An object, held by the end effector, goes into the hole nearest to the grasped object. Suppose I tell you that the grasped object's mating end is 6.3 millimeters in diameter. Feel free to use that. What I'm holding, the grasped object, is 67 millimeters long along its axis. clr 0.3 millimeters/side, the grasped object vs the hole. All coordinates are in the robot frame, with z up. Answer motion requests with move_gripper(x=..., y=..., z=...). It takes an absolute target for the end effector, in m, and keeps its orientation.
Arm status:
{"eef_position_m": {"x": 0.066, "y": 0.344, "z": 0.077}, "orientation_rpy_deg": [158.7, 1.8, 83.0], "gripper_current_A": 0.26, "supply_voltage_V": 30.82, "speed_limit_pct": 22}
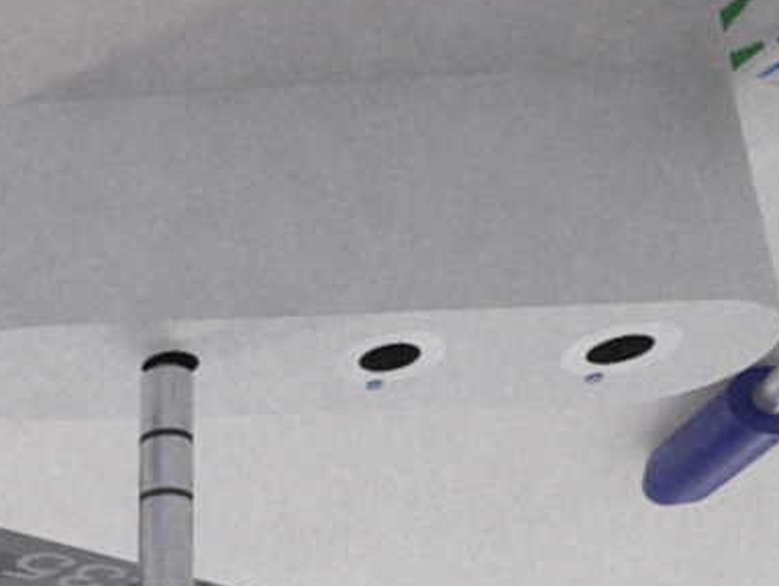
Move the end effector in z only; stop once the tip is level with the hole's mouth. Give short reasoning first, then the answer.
Now at {"x": 0.066, "y": 0.344, "z": 0.077}
Move by {"x": 0.000, "y": 0.000, "z": -0.002}
x: 0.066 + 0.000 = 0.066
y: 0.344 + 0.000 = 0.344
z: 0.077 - 0.002 = 0.075
Final answer: move_gripper(x=0.066, y=0.344, z=0.075)

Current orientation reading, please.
[158.7, 1.8, 83.0]

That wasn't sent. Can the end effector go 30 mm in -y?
move_gripper(x=0.066, y=0.314, z=0.077)
